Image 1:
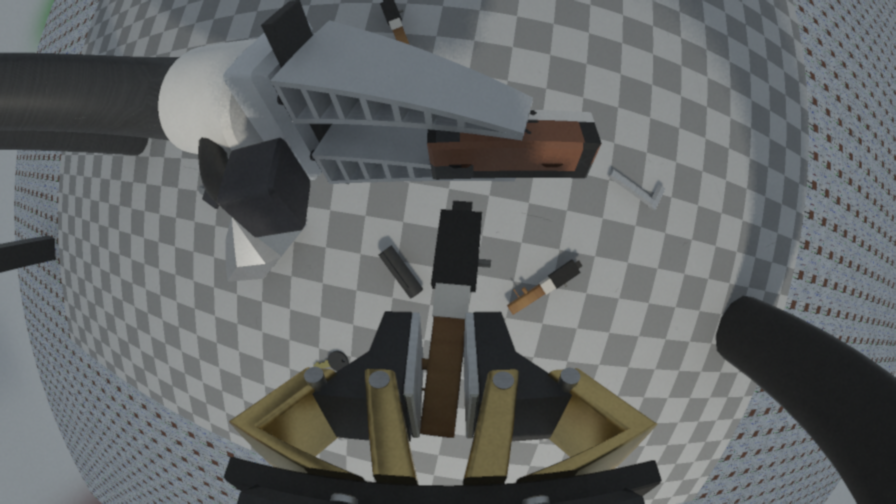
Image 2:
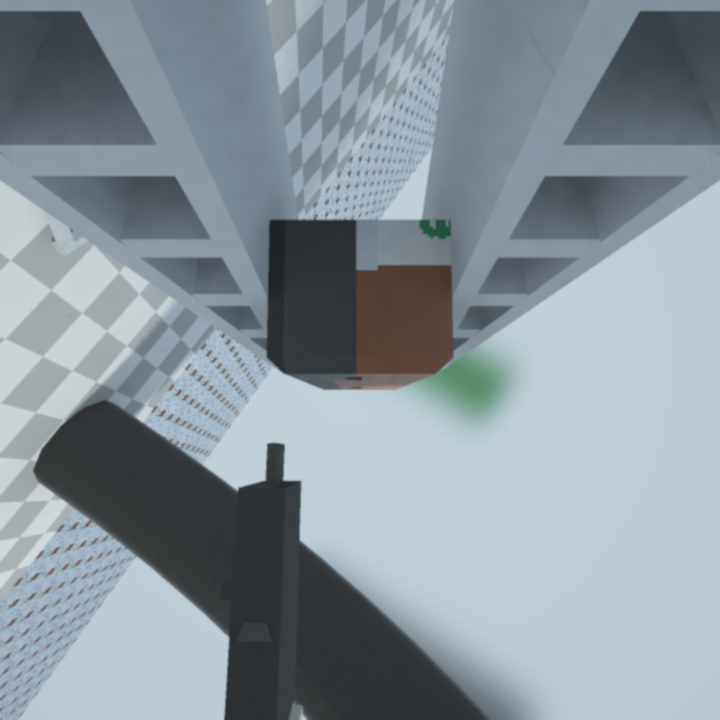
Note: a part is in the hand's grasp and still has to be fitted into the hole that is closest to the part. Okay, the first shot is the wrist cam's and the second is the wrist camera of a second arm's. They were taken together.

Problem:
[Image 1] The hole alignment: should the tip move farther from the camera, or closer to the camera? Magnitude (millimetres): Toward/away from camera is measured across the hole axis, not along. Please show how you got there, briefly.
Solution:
Image 1: tip at [462, 201], hole at [460, 166]
Image 2: tip at [275, 443], hole at [353, 378]
Let g be the gap along the axis, d the offset away from image 1's camera, and s the offset to the right in image 1
s ≈ 0.6 mm
In image 1 it looks 12.1 mm out along the axis: 0.79 g + 0.62 d = 12.1
In image 2 it looks -9.5 mm across the axis (right is positive): -1.0 d = -9.5
Solving: g = 7.9 mm, d = 9.5 mm
Answer: Closer, 9.5 mm
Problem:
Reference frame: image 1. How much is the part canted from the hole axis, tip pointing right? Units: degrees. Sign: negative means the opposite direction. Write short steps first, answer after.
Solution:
Tip at [462, 201]
50 mm back along its center line: [446, 353]
If it were straight, that would be at [465, 353]
The difference has a component of 19.2 px left
At about 3.52 px/mm, that's 19.2 / 3.52 = 5.5 mm
Its tail end leans asin(5.5 / 50) = 6° that way, so its tip points right
Answer: 6
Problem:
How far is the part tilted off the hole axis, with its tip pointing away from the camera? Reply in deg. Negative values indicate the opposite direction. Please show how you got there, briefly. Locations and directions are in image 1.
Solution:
If it were straight, the part would be seen about 58° from end-on
It's seen about 58° from end-on
Its tail end leans 58 - 58 = 0°
Answer: 0
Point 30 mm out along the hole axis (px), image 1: [461, 250]
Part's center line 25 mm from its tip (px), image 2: [265, 674]
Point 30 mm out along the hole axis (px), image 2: [353, 637]
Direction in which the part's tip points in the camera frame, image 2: [0.01, -0.98, 0.21]
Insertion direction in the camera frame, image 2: [0.00, -1.00, 0.10]
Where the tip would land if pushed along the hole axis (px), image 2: [276, 378]
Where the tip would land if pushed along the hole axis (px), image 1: [462, 183]
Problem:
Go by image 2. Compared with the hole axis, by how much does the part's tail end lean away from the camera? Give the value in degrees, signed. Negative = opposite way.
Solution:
-6
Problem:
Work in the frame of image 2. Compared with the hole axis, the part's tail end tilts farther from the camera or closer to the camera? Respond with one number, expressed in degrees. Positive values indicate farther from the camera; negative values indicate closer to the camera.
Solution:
-6
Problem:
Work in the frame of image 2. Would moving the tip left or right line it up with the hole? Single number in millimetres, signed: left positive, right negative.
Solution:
-9.4
